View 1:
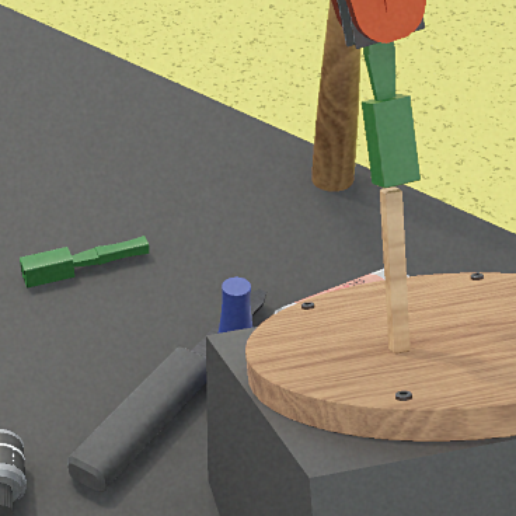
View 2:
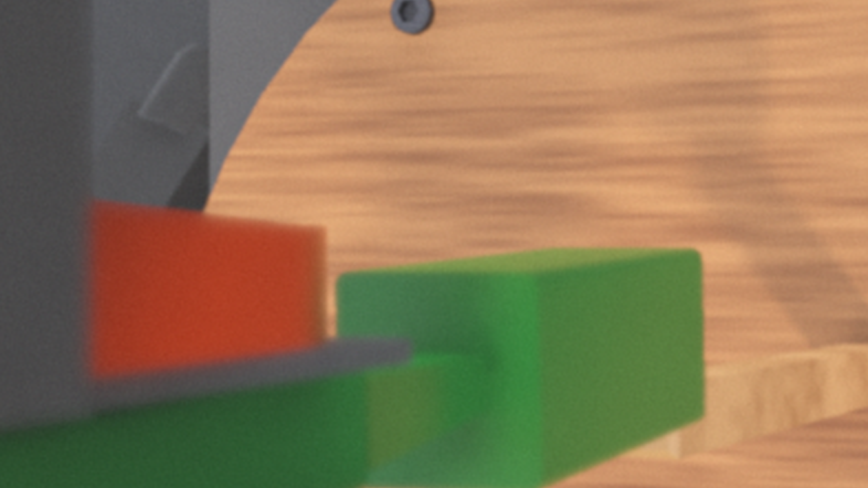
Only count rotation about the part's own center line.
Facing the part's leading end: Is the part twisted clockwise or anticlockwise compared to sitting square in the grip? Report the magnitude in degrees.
0°
